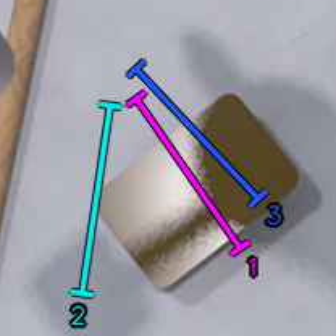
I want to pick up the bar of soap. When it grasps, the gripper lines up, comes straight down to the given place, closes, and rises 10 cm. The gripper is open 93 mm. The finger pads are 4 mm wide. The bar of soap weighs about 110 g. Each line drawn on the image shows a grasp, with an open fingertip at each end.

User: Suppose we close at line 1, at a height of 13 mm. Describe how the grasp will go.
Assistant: It's held firmly, and lifts cleanly.
